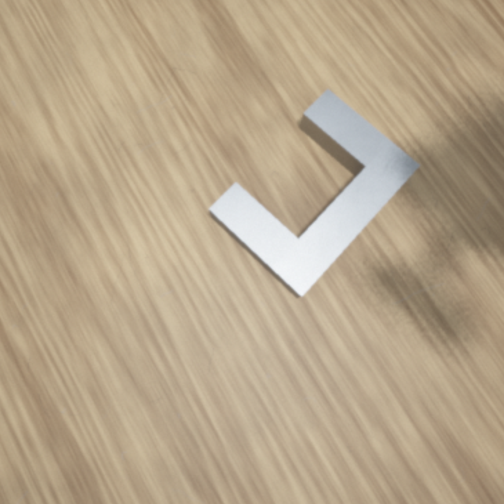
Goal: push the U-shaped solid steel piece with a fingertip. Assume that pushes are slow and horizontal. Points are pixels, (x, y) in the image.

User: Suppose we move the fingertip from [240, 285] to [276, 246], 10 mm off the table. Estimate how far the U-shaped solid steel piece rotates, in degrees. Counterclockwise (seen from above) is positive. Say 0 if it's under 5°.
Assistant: 0
